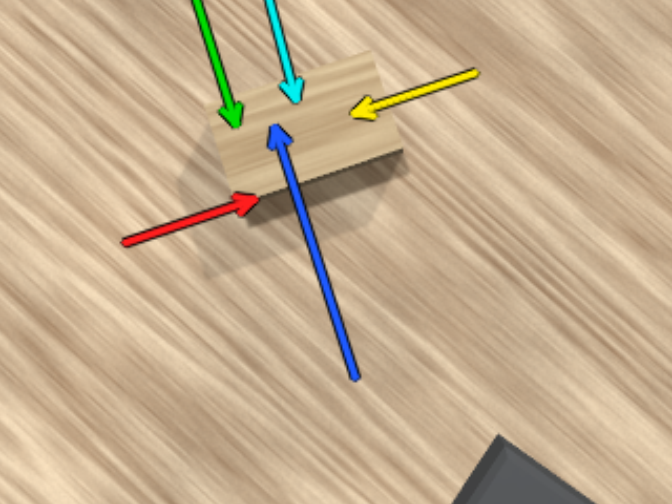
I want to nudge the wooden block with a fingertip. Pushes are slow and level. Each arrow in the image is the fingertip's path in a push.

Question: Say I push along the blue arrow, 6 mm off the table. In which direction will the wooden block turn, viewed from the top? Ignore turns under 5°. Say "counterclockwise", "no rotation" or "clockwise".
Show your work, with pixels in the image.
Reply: The push goes from (355, 377) to (275, 128).
In the image, it goes mostly up.
The center of mass is at (305, 129).
The push's line passes left of the center of mass.
Pushing up, left of the center of mass, turns it clockwise.
Answer: clockwise
